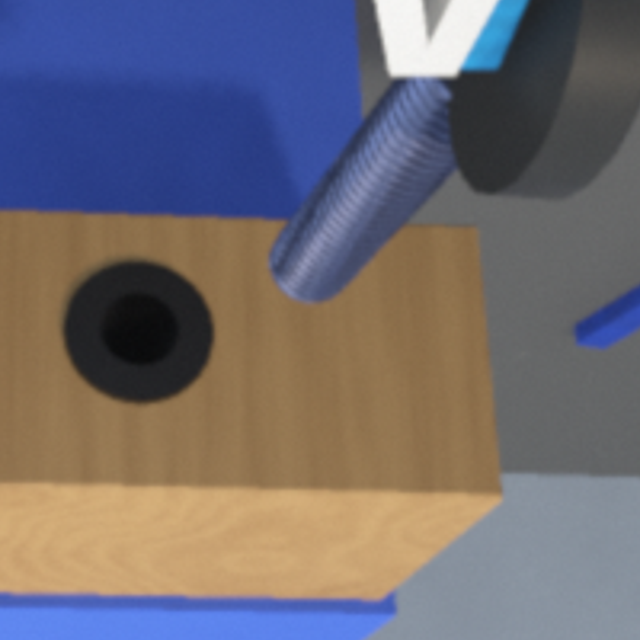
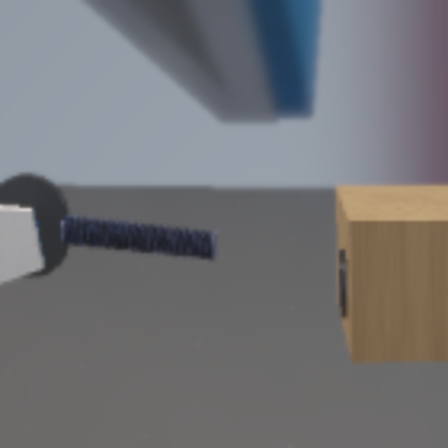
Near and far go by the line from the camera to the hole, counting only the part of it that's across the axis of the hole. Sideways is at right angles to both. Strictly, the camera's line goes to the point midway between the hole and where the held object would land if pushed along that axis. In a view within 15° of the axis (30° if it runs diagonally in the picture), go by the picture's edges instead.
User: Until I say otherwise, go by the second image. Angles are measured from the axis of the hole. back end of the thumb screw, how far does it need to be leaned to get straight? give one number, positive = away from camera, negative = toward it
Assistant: -3°
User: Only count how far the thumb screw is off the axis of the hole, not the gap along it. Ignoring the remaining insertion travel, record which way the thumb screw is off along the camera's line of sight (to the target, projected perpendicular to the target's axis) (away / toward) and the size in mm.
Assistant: Away, 7.7 mm
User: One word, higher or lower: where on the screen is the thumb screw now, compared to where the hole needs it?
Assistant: higher
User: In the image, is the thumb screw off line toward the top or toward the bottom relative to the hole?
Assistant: Toward the top
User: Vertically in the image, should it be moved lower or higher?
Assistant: Lower
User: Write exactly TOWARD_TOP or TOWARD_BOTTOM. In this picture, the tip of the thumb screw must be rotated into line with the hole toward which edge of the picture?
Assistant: TOWARD_TOP
